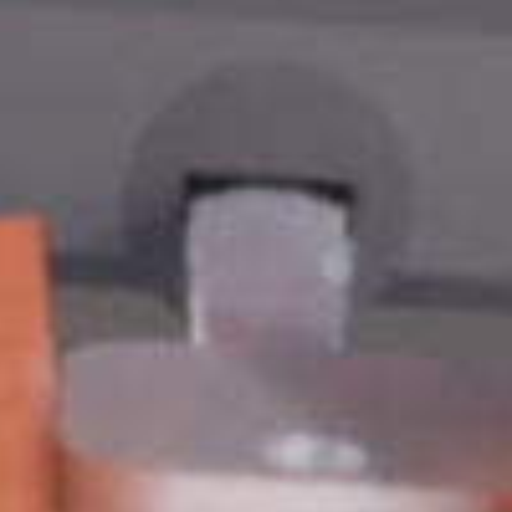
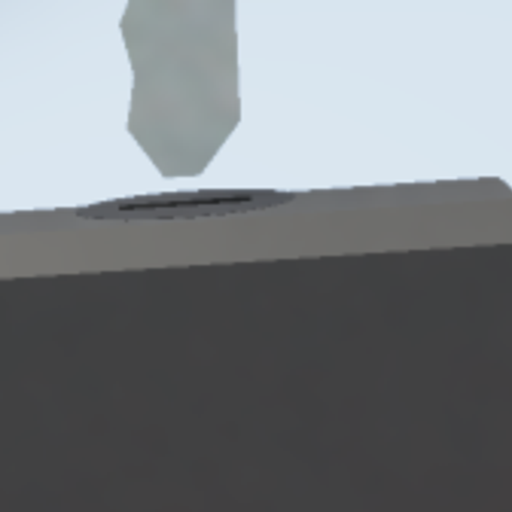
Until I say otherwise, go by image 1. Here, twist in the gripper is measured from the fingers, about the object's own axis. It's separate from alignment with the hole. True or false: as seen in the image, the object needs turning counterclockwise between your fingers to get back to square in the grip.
True
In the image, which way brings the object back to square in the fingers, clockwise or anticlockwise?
anticlockwise
